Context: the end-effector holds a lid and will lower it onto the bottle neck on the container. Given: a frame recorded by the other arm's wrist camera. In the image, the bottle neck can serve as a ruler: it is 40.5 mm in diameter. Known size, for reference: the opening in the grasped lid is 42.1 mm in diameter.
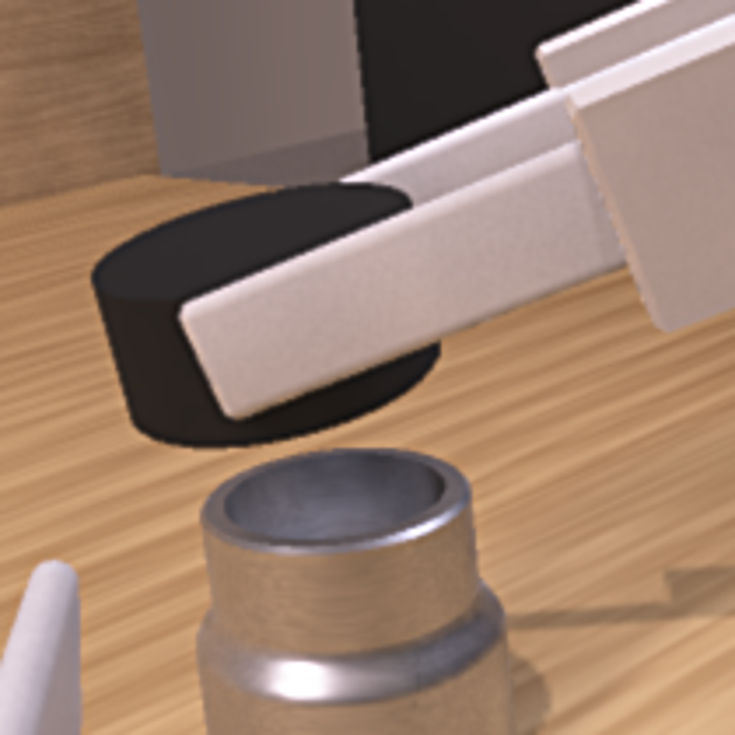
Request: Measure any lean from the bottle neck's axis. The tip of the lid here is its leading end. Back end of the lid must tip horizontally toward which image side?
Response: Right
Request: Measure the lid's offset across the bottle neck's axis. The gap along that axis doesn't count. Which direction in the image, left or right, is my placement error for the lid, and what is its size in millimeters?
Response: Left, 5.3 mm
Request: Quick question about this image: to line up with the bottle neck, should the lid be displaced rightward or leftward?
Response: It should be displaced rightward.
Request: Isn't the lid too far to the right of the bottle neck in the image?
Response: No
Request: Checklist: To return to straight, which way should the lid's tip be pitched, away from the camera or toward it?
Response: The tip should be pitched 5° toward the camera.
